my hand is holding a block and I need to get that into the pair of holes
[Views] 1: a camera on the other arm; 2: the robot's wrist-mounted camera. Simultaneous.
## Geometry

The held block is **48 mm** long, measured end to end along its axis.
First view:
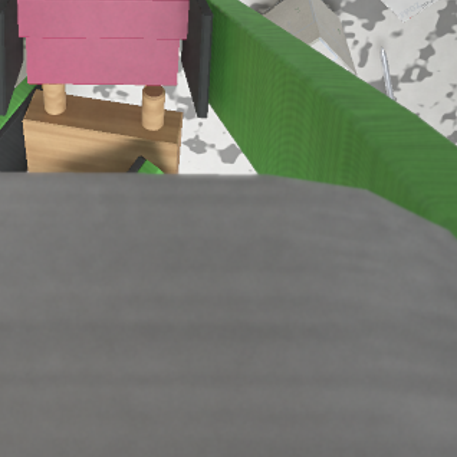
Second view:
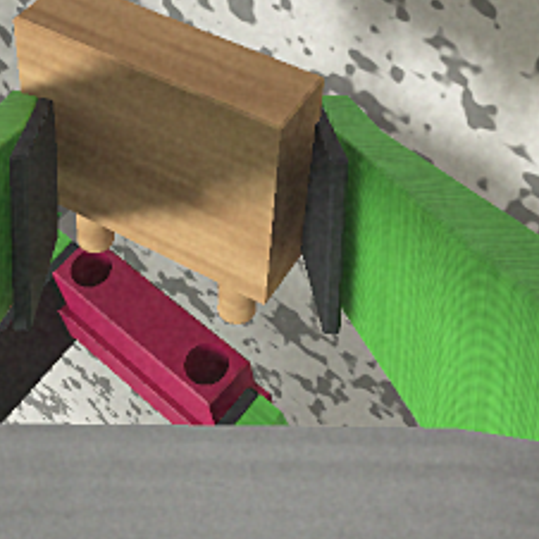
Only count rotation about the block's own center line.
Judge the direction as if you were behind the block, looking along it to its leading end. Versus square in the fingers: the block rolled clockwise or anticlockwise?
Clockwise
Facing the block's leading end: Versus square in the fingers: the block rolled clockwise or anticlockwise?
Anticlockwise
